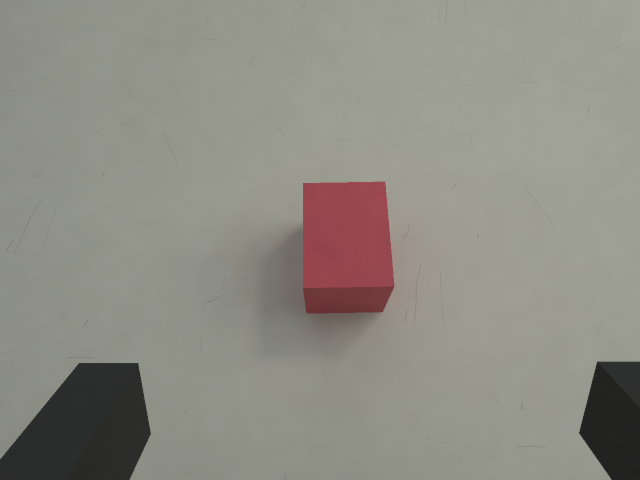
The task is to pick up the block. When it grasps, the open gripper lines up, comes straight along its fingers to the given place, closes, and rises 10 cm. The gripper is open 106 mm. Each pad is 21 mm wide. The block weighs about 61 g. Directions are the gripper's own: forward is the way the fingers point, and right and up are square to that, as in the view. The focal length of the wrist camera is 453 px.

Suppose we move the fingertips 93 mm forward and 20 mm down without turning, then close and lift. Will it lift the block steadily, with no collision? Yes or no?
Yes

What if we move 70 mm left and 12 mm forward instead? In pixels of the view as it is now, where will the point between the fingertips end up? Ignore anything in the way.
(97, 368)

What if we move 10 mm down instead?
(364, 428)
